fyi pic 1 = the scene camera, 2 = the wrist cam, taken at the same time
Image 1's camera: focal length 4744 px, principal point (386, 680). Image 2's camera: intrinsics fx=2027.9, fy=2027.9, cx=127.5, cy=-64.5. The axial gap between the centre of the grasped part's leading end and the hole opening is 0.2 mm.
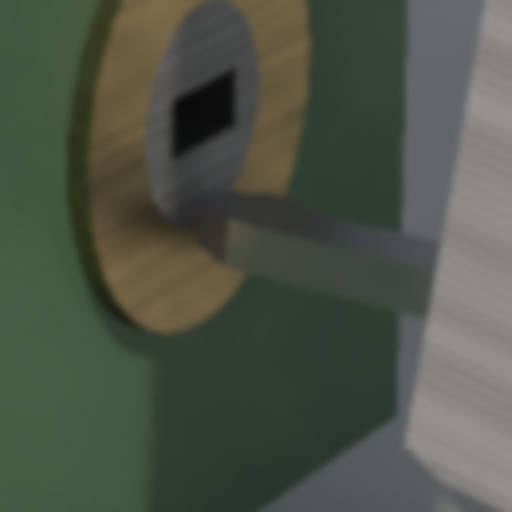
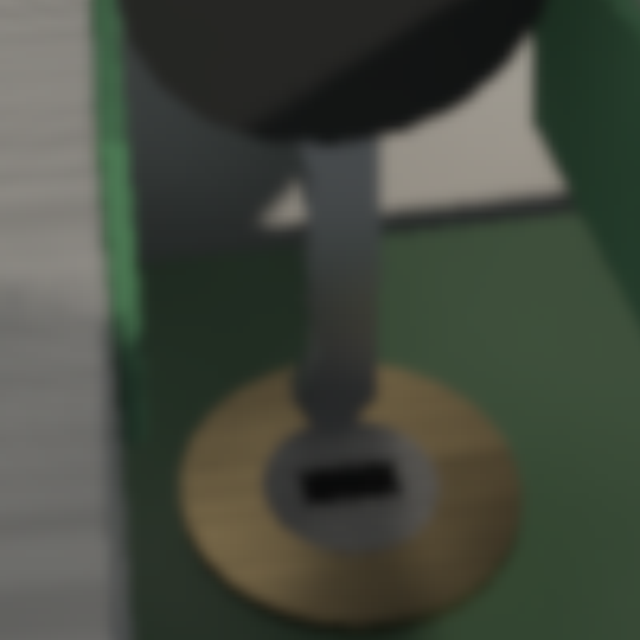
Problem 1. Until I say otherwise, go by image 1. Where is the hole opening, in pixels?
(202, 113)
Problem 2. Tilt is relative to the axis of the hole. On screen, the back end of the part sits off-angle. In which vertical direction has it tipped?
Down
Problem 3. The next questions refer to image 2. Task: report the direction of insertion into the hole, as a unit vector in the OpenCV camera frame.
[0.05, 0.84, 0.54]
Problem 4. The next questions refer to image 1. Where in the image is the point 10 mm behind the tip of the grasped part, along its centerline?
(371, 259)
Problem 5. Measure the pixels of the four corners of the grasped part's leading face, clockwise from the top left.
(200, 198), (217, 190), (213, 237), (196, 245)
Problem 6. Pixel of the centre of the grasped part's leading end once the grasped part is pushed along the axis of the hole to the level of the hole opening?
(203, 217)
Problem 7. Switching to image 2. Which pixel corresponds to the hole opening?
(349, 483)
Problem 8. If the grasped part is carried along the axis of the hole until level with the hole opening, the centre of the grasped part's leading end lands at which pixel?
(331, 422)
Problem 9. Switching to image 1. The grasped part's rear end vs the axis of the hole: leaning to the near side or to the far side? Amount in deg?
0 degrees
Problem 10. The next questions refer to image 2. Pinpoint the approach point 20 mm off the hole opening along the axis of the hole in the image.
(351, 267)
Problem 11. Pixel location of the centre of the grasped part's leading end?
(331, 420)
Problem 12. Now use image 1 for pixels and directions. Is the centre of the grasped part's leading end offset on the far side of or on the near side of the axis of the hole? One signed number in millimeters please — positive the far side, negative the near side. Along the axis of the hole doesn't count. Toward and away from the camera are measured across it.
2.3
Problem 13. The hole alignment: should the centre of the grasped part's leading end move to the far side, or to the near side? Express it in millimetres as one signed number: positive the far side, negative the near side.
-2.3
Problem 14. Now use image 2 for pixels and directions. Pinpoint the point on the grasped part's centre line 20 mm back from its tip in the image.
(331, 198)
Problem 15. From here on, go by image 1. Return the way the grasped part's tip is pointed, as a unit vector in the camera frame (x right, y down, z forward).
[-0.88, -0.26, 0.40]
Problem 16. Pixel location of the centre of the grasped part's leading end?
(207, 217)
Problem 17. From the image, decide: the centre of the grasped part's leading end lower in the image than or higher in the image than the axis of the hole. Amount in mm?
5.4 mm lower
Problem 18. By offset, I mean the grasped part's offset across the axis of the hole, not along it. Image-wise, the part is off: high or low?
Low
